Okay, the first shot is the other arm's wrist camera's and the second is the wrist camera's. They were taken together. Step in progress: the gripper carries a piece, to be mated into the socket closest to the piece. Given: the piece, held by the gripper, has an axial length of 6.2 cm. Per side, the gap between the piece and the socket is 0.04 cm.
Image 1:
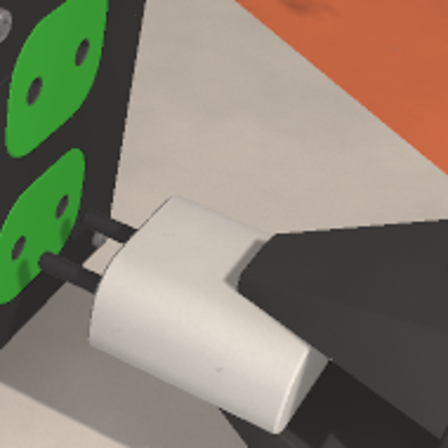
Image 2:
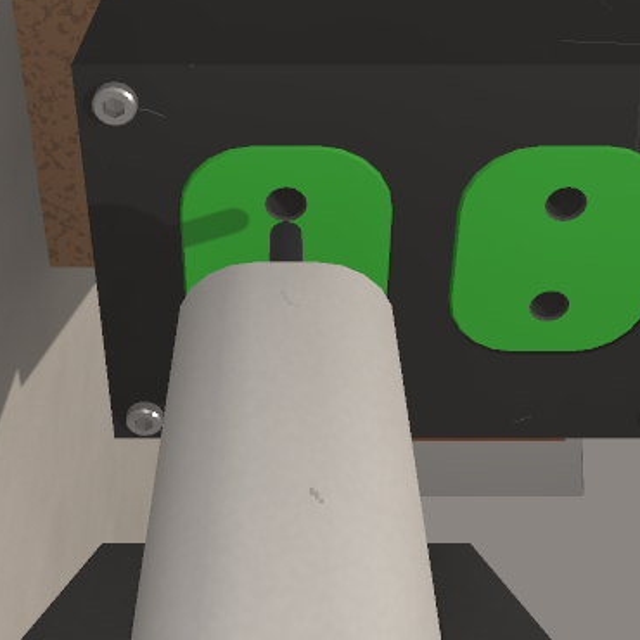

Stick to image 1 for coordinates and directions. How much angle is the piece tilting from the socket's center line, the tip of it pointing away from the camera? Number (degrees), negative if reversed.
0
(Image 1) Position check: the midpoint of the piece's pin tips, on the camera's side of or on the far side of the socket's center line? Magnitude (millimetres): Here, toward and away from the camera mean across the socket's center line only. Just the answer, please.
0.0 mm
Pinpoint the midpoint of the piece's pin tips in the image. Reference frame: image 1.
(64, 237)
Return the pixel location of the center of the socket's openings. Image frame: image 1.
(40, 226)
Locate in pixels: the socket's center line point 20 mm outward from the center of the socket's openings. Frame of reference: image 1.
(117, 261)
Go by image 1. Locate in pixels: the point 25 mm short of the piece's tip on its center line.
(162, 281)
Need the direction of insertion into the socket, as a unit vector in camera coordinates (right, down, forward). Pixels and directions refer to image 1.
[-0.85, -0.42, 0.32]
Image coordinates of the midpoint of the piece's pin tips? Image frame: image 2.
(286, 285)
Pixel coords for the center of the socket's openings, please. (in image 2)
(285, 256)
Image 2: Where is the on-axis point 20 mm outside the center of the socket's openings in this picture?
(285, 361)
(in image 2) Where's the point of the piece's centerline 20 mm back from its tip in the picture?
(286, 400)
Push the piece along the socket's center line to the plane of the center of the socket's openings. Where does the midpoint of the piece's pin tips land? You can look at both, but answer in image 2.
(285, 257)
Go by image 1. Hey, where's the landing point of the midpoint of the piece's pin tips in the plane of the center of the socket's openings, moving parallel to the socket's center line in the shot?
(40, 226)
